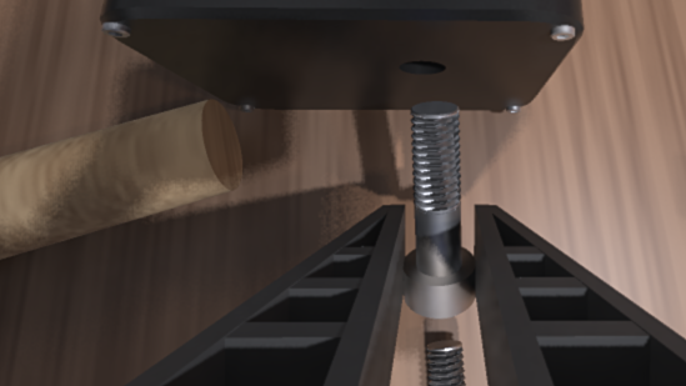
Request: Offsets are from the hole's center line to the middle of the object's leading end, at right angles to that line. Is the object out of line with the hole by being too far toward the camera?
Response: Yes

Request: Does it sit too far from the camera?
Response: No.

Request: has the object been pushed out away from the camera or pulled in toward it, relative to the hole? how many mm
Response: pulled in toward the camera, 8.9 mm

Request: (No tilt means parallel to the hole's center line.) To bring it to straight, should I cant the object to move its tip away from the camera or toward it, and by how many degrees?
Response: Tip away from the camera, 30°

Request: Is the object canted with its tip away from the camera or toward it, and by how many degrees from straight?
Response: Tip toward the camera, 30°

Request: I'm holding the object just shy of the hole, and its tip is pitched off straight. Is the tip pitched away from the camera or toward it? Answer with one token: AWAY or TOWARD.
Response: TOWARD

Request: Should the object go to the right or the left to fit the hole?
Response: It should go to the left.

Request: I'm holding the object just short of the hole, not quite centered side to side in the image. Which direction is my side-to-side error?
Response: Rightward.

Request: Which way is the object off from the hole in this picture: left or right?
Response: right

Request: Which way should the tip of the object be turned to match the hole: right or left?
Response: Right

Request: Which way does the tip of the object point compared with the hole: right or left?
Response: Left

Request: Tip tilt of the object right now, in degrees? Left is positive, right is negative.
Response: +2°
